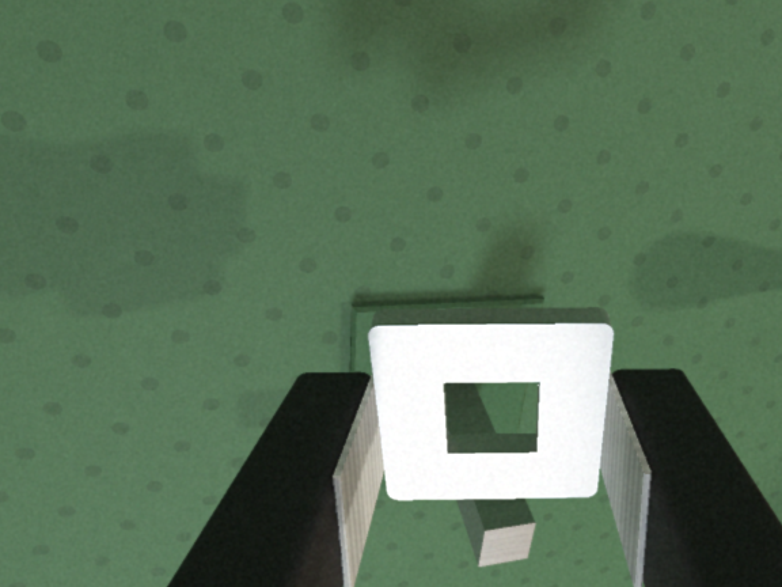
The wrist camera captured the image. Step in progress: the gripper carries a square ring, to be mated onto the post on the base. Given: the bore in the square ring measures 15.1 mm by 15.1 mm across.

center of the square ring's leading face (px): (491, 399)
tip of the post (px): (506, 545)
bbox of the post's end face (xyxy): [478, 522, 535, 566]
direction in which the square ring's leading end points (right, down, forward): [-0.02, -0.53, 0.85]
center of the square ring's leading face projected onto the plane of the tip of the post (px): (478, 369)
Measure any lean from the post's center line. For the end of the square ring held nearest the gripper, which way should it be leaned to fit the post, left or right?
right
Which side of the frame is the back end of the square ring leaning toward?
Left
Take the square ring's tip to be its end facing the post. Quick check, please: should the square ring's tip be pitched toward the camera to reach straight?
Yes
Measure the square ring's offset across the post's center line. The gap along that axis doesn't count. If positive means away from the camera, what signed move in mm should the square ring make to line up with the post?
+50.2 mm
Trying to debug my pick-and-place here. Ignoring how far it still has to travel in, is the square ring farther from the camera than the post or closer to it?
Closer
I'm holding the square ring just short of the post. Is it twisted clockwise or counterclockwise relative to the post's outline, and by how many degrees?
Counterclockwise, 8 degrees.
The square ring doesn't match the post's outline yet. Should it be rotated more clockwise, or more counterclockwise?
It should be rotated more clockwise.
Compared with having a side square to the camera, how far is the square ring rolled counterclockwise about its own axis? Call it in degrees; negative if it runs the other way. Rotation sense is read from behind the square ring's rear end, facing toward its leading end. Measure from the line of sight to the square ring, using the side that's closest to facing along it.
0
